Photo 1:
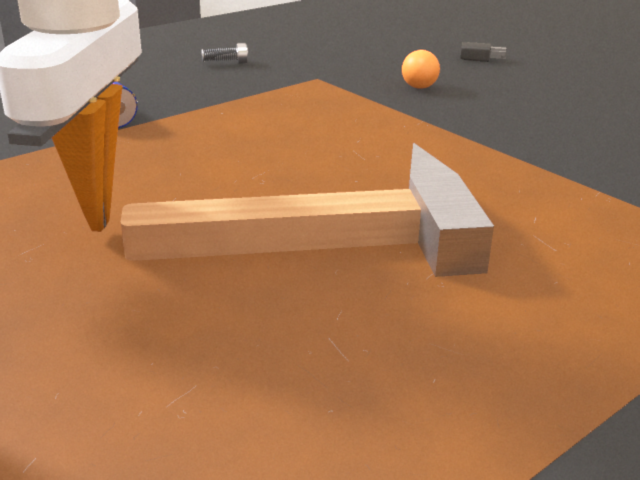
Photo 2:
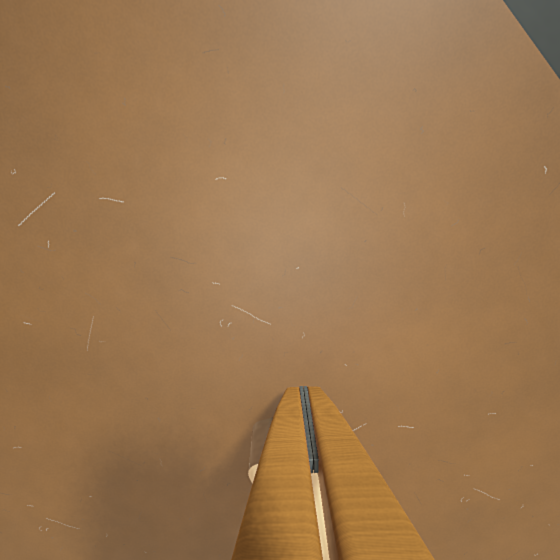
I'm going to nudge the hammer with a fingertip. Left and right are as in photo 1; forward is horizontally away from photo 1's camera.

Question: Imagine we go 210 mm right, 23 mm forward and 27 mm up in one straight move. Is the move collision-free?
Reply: No
